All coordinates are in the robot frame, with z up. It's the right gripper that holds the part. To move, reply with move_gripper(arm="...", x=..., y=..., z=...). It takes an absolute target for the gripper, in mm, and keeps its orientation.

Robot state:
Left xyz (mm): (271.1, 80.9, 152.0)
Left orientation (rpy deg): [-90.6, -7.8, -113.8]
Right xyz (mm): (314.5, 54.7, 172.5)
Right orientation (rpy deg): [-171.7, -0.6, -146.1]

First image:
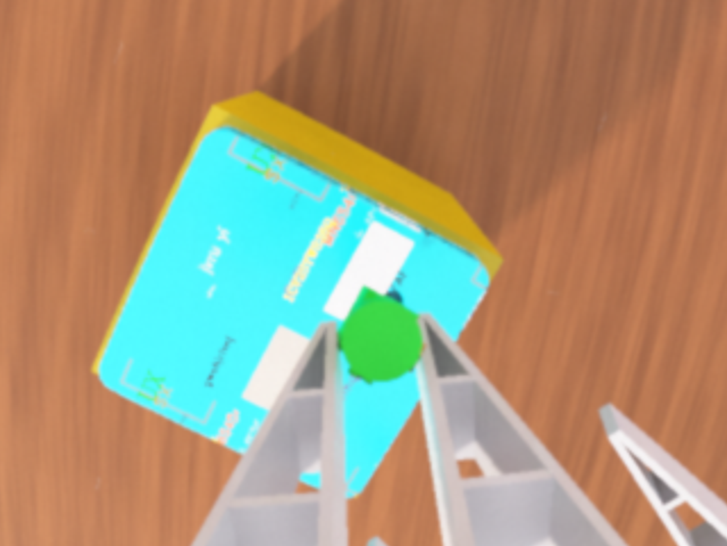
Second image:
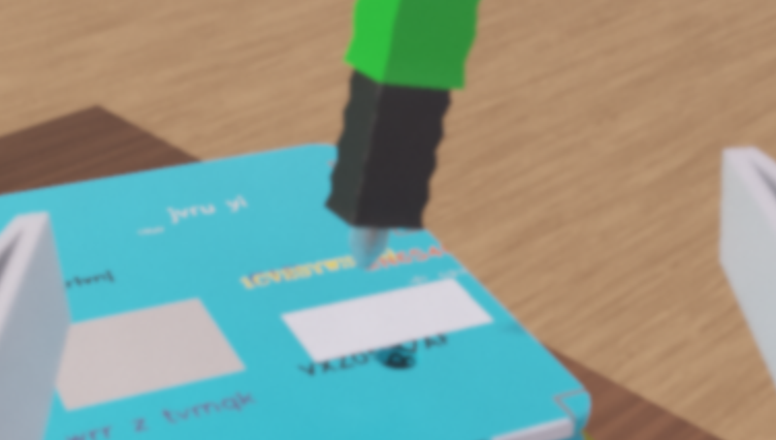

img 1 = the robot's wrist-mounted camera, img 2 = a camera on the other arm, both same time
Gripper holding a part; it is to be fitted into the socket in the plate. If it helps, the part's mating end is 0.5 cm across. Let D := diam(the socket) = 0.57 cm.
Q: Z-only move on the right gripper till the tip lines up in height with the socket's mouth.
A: move_gripper(arm="right", x=314.5, y=54.7, z=161.6)
